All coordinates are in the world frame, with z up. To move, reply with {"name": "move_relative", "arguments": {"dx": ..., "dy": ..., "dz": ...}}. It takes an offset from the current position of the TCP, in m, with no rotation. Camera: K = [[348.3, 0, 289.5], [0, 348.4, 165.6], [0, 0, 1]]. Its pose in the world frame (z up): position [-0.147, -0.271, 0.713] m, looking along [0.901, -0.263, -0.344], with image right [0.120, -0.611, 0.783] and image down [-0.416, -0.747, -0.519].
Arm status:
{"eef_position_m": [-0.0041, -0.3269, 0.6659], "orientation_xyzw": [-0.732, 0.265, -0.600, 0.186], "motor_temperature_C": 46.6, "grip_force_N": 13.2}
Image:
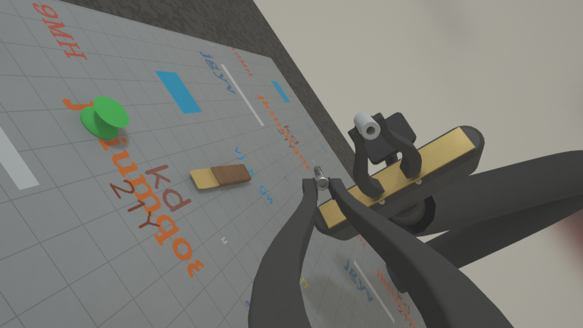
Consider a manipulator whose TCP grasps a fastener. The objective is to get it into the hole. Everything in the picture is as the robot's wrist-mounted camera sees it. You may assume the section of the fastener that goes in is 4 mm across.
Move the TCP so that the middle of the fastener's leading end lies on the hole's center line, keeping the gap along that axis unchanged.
{"name": "move_relative", "arguments": {"dx": 0.0044, "dy": 0.0001, "dz": 0.0323}}
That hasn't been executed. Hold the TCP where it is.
{"name": "move_relative", "arguments": {"dx": 0.0000, "dy": 0.0000, "dz": 0.0000}}
